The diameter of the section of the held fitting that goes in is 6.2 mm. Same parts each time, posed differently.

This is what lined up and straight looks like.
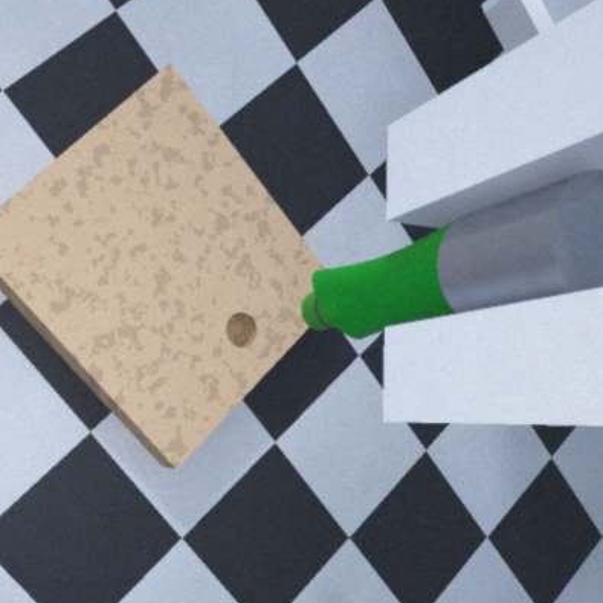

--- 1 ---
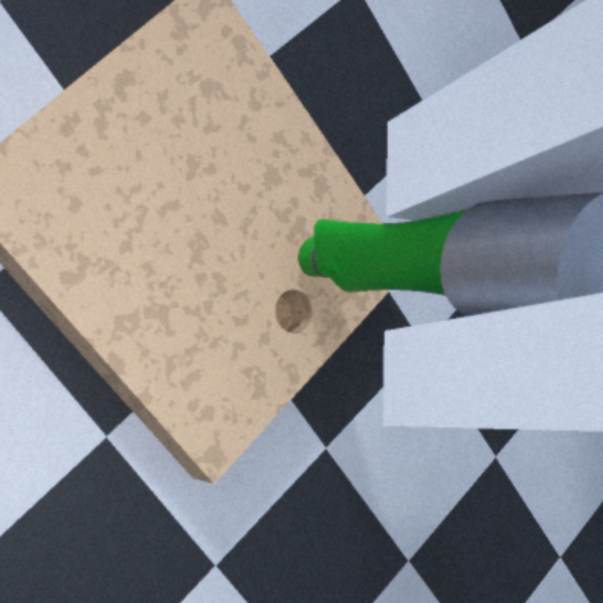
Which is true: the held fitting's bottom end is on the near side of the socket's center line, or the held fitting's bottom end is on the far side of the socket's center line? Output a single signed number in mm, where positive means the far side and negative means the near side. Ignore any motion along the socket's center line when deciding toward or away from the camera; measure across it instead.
+4.9
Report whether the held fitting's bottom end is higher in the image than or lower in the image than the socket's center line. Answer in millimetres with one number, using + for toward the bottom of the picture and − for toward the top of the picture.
-7.4
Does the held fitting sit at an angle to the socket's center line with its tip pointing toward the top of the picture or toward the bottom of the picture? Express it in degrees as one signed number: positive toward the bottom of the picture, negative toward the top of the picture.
-13
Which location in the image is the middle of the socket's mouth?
(293, 311)
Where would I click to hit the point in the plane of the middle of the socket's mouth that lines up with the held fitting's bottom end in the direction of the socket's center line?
(307, 258)

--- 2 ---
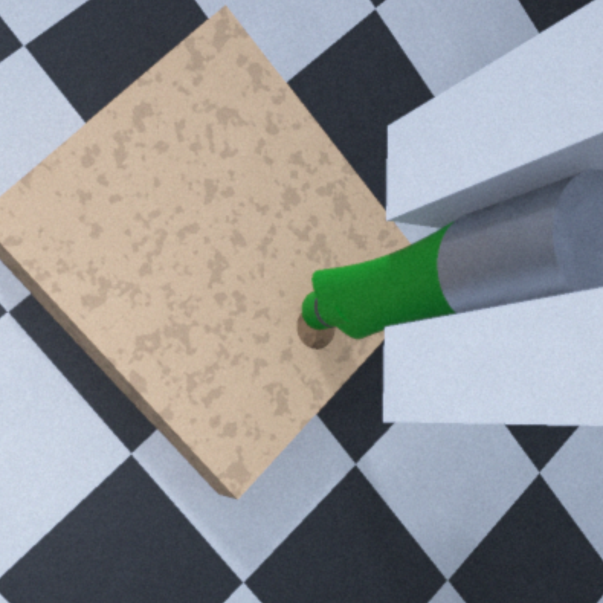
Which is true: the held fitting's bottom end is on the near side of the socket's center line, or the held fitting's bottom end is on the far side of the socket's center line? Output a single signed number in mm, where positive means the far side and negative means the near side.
+0.8
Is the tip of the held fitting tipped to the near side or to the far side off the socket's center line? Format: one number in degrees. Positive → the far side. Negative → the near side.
-3
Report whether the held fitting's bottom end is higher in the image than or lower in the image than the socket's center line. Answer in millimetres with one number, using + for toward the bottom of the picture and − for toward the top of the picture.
-2.5
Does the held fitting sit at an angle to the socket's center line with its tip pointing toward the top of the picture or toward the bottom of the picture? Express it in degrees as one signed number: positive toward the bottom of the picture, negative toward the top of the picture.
-2
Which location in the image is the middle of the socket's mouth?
(315, 327)
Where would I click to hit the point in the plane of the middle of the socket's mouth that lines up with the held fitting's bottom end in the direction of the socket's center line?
(315, 311)

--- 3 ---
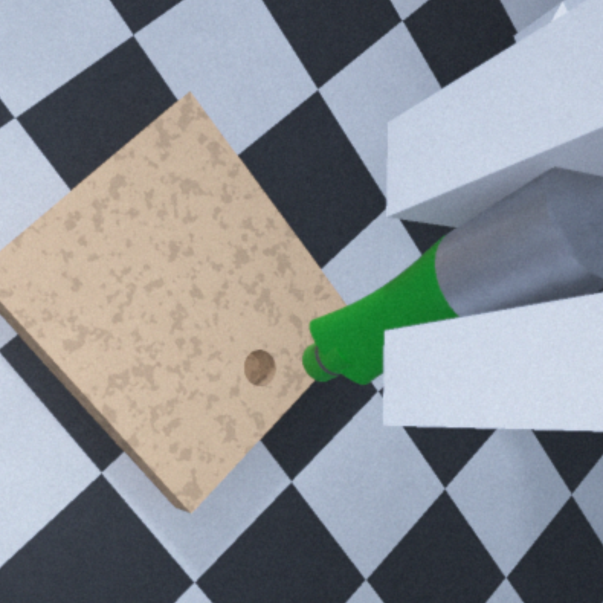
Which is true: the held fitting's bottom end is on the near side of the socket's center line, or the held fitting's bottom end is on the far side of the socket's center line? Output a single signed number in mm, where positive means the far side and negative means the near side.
-1.3
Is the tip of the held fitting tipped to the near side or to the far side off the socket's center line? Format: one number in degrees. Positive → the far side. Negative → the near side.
-2
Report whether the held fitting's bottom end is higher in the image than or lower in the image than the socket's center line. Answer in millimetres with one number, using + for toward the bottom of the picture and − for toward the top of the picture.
+0.4
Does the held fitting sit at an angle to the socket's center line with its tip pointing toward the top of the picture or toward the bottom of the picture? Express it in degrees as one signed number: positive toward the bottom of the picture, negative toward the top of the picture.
+14
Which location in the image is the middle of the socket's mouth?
(260, 368)
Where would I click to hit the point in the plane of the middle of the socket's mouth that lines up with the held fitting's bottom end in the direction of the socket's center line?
(254, 371)

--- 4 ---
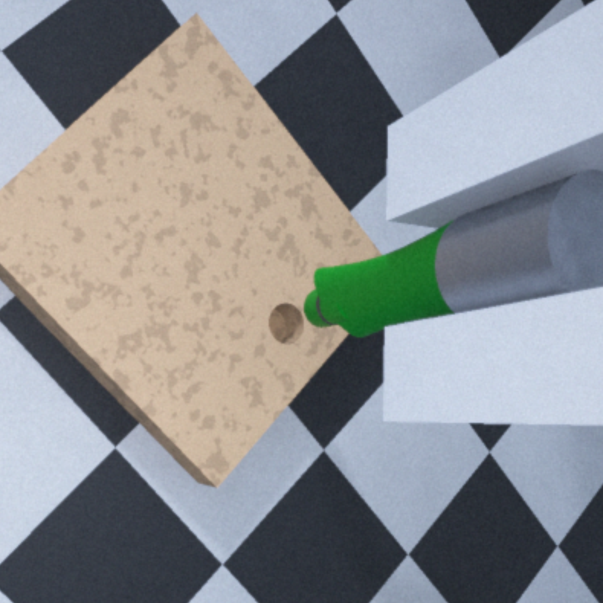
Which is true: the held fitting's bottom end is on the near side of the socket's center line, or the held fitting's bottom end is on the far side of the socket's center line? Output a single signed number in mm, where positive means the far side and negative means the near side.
+1.9
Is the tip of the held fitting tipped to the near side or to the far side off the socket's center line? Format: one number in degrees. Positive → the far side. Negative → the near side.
+1
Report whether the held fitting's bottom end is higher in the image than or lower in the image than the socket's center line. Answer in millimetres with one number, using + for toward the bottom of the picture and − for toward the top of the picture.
-1.1
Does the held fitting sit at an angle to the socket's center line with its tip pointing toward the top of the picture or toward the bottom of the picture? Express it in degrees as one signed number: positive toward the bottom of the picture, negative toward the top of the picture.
0
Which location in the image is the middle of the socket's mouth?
(286, 323)
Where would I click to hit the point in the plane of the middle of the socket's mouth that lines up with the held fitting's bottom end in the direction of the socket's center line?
(294, 314)
